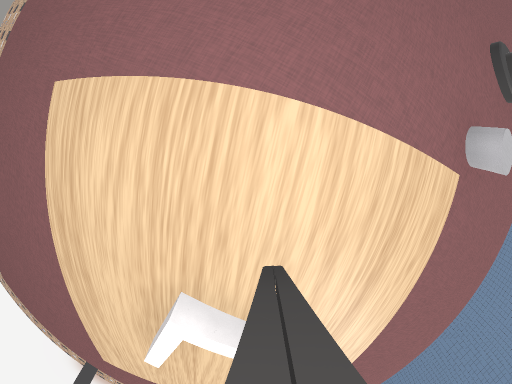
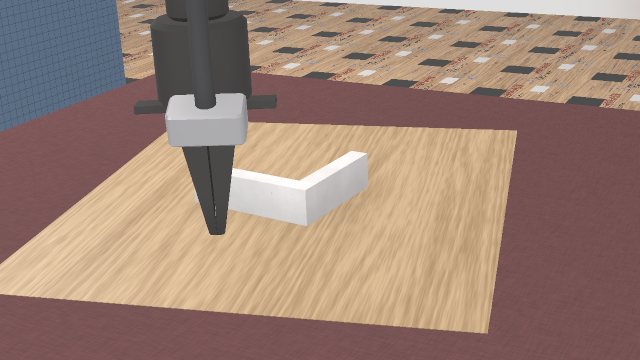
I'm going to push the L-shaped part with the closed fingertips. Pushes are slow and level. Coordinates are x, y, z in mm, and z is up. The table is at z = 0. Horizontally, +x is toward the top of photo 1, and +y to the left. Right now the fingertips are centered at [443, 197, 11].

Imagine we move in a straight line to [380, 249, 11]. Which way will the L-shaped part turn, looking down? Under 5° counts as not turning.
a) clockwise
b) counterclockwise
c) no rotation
b
